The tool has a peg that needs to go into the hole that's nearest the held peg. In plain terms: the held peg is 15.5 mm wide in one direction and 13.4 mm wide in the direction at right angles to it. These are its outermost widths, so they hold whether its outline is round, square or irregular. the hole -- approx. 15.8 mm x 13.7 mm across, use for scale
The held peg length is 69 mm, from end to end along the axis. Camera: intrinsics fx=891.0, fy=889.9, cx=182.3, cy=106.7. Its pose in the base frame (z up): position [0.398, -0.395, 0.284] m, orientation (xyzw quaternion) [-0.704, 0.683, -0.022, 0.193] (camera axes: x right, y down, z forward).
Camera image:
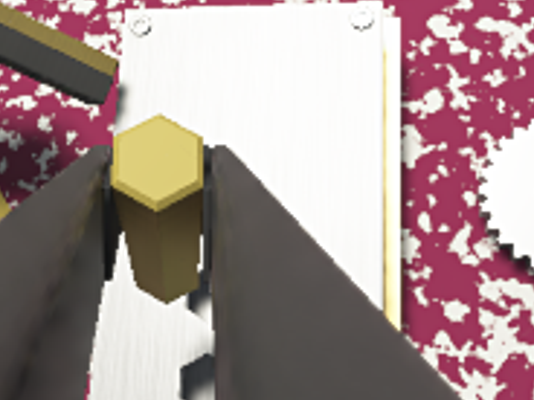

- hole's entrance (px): [210, 293]
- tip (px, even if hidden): [167, 270]
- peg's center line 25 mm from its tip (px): [164, 239]
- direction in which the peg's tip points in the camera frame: [0.00, 0.41, 0.91]
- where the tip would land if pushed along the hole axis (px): [211, 293]
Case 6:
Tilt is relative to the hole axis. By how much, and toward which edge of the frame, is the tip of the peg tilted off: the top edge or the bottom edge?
6° toward the bottom edge
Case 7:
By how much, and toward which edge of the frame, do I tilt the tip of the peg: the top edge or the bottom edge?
6° toward the top edge
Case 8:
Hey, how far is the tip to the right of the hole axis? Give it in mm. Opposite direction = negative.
0
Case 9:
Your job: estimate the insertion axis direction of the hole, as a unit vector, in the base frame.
[0.00, 0.00, -1.00]
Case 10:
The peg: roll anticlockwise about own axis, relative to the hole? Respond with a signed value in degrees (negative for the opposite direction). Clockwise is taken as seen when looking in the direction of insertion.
4
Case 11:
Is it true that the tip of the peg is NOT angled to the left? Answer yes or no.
no
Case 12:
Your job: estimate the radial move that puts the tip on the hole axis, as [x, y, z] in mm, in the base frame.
[0.0, 0.1, 0.0]
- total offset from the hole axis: 0 mm
